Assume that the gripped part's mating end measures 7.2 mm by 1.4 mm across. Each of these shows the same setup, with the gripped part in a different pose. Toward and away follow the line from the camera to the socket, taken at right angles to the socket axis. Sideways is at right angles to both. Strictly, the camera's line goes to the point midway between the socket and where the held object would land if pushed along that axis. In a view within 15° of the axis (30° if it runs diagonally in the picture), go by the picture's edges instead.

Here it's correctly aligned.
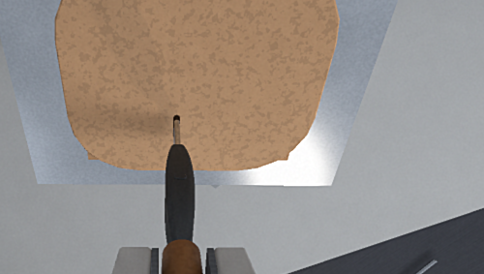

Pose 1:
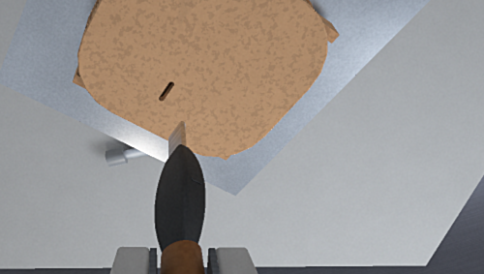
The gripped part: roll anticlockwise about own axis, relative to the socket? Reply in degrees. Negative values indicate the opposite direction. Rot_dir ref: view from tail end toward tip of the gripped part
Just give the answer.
1
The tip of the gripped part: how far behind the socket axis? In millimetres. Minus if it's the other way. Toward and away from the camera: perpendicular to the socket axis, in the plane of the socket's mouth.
-1.1
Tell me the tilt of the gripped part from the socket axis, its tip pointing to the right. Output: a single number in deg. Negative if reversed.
0
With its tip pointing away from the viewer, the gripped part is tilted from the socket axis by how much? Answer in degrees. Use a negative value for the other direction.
0
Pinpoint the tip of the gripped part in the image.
(176, 130)
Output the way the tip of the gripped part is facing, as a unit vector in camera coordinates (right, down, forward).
[0.01, -0.69, 0.72]

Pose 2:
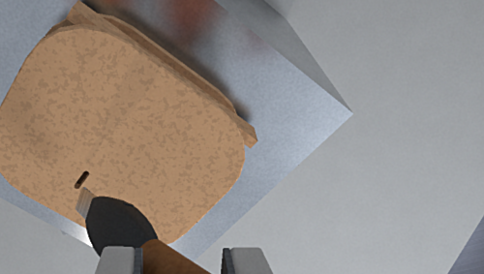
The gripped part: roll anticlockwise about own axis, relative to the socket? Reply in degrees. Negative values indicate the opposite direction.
10
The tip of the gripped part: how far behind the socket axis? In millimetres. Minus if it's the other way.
0.3
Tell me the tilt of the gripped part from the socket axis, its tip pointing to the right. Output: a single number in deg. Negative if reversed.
-23
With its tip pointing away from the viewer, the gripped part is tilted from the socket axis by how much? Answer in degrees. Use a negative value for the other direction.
27
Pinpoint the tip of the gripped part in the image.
(80, 198)
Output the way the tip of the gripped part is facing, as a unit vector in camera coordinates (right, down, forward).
[-0.47, -0.29, 0.83]

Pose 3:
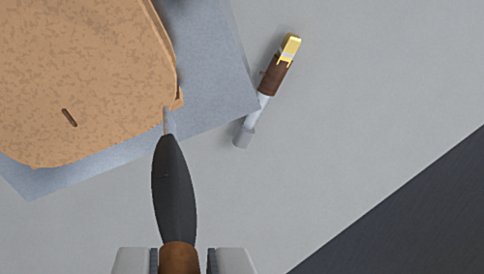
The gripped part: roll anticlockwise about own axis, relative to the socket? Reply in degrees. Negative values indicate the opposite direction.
-4
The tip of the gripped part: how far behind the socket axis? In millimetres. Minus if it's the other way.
-20.1
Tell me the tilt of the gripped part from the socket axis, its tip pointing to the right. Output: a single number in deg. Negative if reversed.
-3
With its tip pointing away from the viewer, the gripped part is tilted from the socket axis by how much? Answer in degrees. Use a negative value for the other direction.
-6
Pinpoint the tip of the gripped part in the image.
(169, 115)
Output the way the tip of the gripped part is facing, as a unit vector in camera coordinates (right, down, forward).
[-0.03, -0.76, 0.65]

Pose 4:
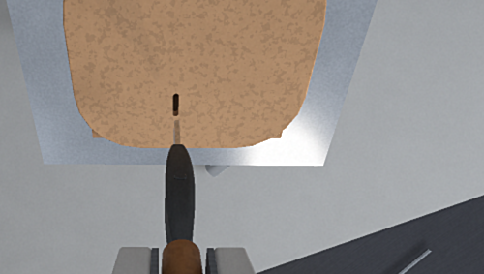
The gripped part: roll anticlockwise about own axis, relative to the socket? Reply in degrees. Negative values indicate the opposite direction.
0
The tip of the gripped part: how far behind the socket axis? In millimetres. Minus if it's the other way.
0.0
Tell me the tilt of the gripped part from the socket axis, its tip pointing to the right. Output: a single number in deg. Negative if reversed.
0
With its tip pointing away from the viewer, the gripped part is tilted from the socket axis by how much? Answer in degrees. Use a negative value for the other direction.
0
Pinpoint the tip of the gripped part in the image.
(176, 130)
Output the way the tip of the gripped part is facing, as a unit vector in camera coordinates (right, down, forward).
[0.01, -0.69, 0.72]

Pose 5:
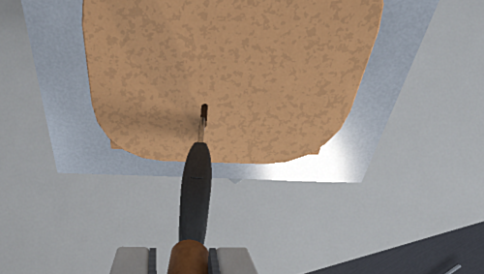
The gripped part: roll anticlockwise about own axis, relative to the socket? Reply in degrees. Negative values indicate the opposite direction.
0
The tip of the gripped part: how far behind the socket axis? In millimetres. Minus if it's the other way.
3.4
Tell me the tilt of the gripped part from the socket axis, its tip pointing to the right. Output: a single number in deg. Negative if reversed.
4
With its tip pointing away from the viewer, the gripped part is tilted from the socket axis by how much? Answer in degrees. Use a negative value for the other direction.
-1
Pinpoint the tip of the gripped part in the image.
(201, 127)
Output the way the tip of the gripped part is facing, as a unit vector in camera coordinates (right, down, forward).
[0.12, -0.70, 0.70]

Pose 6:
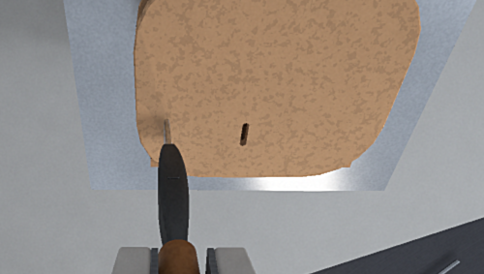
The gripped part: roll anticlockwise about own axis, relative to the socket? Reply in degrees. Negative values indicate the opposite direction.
0
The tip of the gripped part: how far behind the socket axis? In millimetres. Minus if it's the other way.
-5.5
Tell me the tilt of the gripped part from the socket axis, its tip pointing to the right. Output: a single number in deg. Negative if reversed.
-3
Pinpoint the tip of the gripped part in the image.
(166, 129)
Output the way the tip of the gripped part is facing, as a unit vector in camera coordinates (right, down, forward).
[-0.04, -0.69, 0.72]

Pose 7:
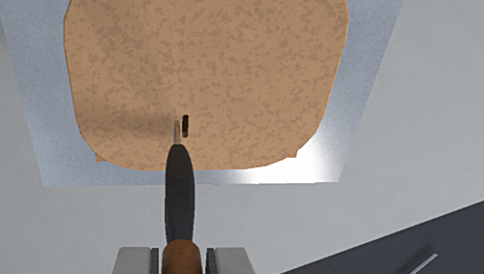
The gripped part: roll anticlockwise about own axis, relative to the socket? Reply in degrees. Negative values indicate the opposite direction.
0
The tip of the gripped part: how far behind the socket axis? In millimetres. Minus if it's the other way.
0.2
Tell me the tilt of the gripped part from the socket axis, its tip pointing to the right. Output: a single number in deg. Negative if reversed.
1
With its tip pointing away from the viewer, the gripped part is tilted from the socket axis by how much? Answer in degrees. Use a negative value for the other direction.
0
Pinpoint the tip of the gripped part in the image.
(176, 130)
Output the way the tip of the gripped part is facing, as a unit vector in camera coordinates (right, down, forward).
[0.01, -0.69, 0.72]
